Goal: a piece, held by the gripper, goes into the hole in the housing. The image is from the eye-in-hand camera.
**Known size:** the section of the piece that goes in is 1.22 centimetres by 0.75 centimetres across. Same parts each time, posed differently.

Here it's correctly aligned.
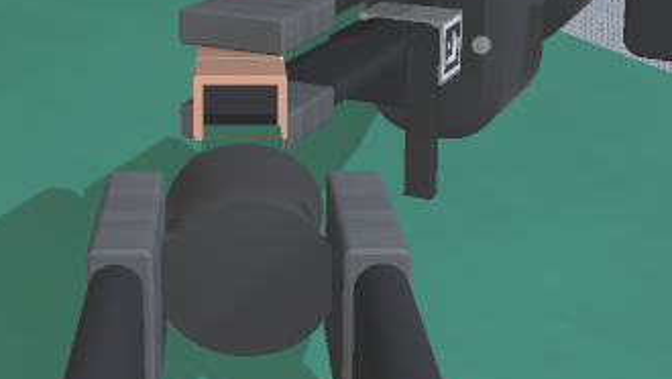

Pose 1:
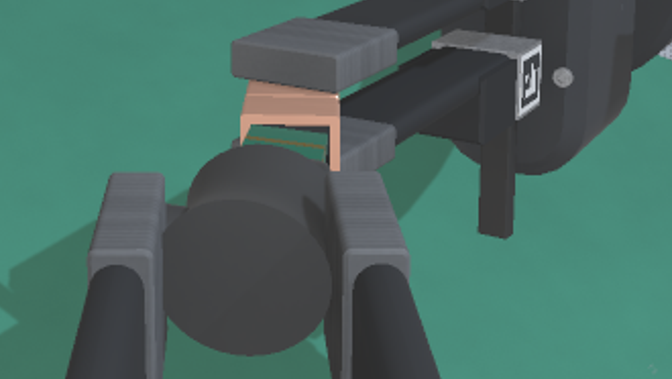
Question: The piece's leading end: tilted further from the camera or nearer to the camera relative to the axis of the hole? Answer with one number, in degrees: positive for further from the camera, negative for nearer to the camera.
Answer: 0
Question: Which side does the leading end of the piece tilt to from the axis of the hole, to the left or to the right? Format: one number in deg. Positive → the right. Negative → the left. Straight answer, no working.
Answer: 5
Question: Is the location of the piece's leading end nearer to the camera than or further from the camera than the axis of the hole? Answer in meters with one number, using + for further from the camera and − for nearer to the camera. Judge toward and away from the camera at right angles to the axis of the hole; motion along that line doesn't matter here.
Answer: -0.0026
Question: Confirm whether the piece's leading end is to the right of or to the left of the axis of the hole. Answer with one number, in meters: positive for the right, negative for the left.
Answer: -0.0003
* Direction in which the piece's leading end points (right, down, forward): [0.17, -0.17, 0.97]
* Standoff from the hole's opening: 0.0084 m

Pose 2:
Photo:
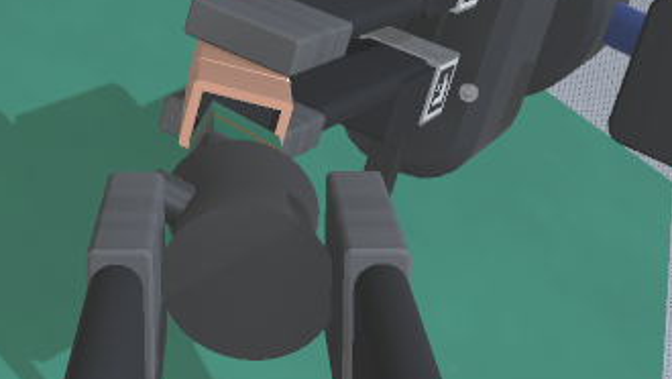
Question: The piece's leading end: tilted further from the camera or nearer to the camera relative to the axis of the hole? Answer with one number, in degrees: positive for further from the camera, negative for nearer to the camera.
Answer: 0
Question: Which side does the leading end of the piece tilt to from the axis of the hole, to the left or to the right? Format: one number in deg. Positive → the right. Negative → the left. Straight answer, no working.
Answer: -3
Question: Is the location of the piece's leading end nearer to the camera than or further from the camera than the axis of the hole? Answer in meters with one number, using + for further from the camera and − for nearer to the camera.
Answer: -0.0001
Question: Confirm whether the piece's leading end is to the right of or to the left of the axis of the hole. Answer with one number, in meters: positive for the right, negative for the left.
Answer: -0.0002
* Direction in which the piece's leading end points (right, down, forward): [-0.02, -0.23, 0.97]
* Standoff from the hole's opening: 0.0055 m

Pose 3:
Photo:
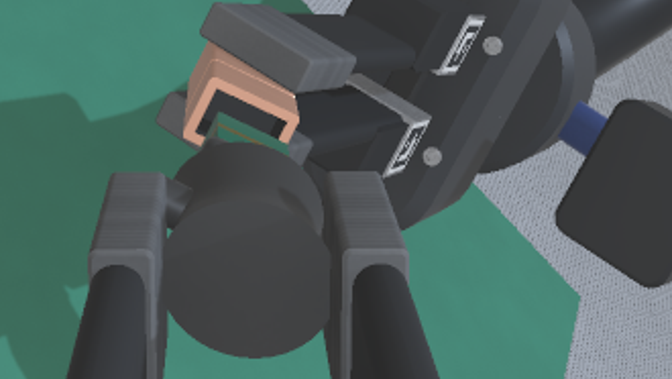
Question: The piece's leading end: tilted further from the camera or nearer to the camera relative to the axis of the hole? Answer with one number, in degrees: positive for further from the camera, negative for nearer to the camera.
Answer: 0
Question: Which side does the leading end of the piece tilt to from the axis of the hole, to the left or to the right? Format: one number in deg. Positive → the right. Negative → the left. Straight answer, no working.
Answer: 0
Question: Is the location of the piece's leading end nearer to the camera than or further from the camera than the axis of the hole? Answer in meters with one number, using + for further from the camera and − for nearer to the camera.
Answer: 0.0000
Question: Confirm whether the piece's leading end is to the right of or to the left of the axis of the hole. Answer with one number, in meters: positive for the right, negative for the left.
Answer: 0.0001
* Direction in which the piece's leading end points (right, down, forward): [0.01, -0.19, 0.98]
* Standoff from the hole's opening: 0.0101 m

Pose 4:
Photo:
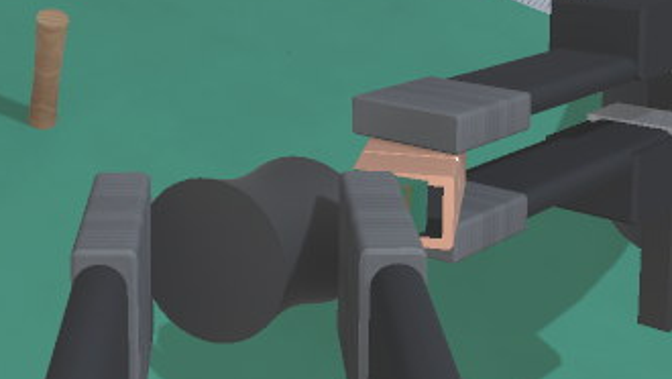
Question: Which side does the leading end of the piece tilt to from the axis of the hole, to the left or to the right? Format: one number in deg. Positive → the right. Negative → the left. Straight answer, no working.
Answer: 21
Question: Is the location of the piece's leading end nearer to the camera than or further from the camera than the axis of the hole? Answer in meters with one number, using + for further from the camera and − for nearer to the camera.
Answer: -0.0034
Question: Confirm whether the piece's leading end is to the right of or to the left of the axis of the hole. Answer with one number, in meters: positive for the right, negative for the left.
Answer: -0.0018
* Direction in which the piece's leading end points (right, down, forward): [0.57, 0.00, 0.82]
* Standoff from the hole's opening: 0.0069 m

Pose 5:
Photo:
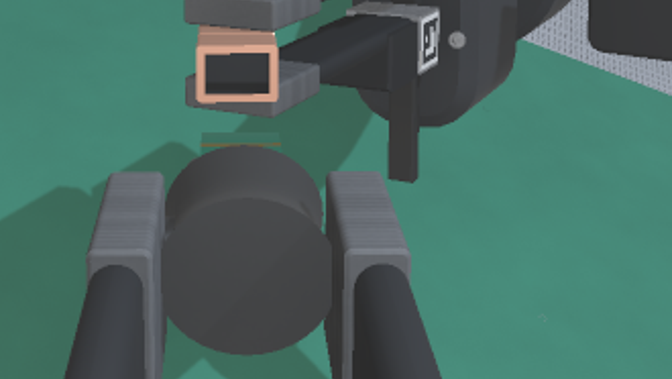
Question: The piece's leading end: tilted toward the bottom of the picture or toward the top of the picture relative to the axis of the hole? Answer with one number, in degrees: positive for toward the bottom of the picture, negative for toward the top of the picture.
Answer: 0
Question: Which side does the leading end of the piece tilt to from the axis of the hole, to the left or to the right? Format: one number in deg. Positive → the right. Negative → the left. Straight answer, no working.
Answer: 0
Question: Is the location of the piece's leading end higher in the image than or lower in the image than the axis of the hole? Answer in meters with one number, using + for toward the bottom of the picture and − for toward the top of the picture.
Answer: 0.0003
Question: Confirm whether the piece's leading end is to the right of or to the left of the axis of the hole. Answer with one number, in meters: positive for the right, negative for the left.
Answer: 0.0000
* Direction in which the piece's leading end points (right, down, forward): [0.00, -0.16, 0.99]
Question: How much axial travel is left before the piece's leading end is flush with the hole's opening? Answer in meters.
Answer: Hard to tell when looking along the axis: roughly 0.0400 to 0.0660 m. A side view would settle it.
